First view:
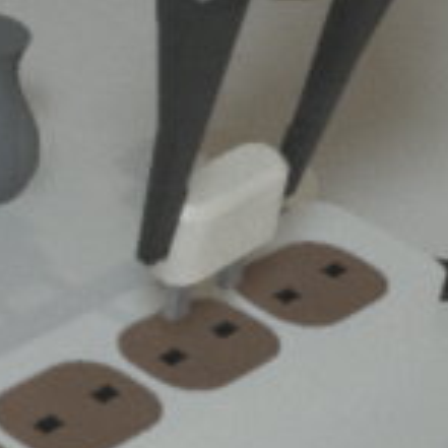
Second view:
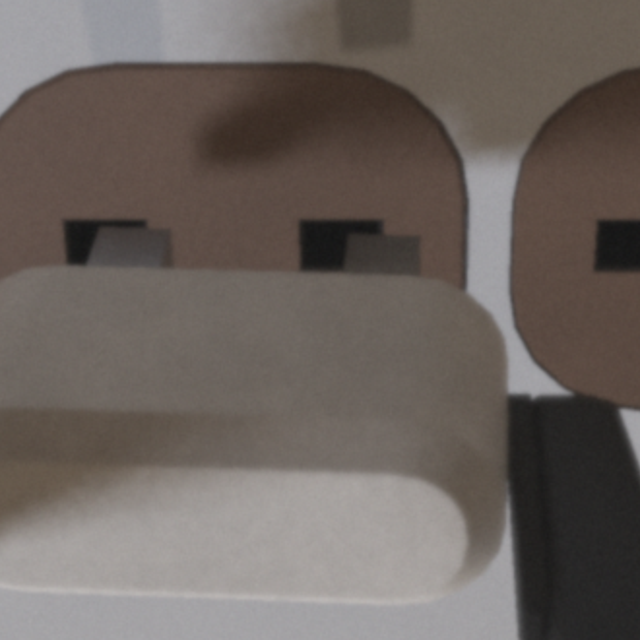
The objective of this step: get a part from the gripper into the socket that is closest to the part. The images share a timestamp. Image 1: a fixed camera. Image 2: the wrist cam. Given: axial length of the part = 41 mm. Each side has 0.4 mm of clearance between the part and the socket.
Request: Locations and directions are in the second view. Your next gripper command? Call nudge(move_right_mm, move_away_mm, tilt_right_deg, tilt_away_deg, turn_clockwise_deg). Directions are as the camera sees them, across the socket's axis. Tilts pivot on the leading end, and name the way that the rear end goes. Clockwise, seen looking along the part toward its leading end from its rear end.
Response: nudge(-3.4, 5.4, 3, -3, 0)
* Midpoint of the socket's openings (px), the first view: (199, 343)
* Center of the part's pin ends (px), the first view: (201, 300)
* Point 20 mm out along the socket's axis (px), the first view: (210, 280)
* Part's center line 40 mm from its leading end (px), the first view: (224, 175)
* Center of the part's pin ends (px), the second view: (261, 248)
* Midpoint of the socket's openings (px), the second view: (224, 246)
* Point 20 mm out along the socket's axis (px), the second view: (208, 354)
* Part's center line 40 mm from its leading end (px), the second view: (201, 527)
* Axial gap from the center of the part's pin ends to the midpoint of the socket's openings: 9.7 mm
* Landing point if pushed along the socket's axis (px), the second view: (266, 199)
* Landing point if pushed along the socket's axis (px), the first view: (196, 329)

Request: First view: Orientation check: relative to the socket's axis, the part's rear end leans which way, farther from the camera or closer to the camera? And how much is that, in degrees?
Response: Closer, 4 degrees

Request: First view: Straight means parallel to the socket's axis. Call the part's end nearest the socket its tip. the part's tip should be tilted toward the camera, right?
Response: yes

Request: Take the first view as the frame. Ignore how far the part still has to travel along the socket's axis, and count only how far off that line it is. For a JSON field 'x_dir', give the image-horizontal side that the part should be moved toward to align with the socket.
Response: right

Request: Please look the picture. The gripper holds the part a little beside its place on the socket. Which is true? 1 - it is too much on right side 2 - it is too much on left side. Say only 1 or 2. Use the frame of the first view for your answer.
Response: 2
